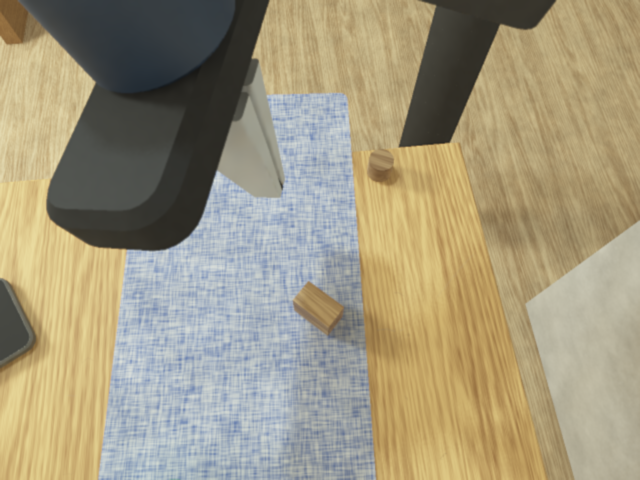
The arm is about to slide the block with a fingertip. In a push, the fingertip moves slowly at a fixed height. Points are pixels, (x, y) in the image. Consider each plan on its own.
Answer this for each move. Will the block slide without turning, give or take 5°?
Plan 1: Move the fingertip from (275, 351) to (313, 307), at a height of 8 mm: No
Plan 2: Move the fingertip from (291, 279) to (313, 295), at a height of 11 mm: No
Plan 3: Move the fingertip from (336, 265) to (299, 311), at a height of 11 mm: No
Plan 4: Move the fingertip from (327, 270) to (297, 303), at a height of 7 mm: No
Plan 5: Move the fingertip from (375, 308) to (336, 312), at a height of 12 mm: No
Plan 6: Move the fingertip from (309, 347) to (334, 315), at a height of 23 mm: No
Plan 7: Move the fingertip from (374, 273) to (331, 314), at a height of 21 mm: No
